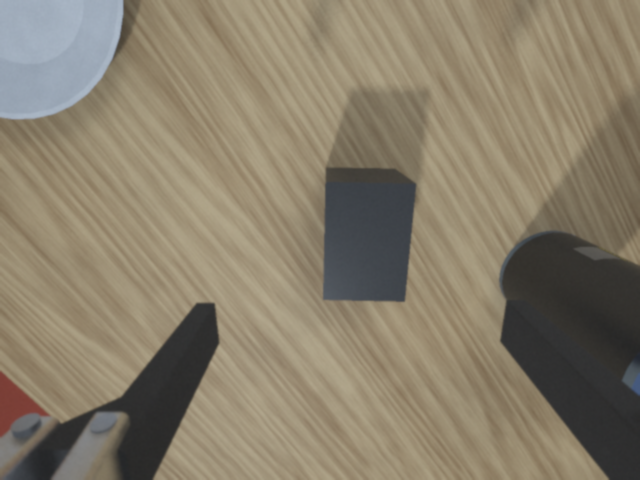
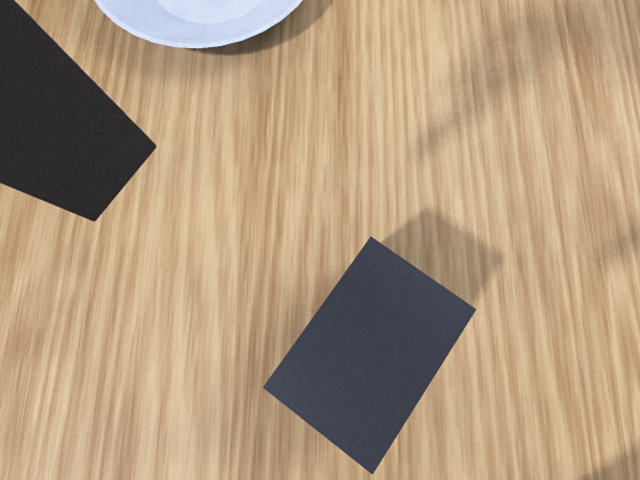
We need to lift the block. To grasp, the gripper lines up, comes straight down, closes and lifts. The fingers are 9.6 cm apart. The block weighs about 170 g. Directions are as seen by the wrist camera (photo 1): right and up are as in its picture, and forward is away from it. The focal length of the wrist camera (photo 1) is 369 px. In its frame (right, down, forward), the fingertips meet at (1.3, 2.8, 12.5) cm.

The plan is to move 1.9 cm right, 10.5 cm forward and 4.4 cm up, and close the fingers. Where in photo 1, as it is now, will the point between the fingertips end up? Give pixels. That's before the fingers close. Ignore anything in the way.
(372, 213)

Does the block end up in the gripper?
Yes.
